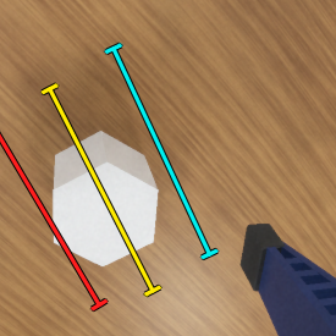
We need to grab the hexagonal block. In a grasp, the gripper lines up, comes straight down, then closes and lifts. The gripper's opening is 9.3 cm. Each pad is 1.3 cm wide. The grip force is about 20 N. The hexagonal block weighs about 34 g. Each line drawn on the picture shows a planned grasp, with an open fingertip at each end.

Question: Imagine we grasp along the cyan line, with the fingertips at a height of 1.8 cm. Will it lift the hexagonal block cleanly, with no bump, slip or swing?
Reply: No
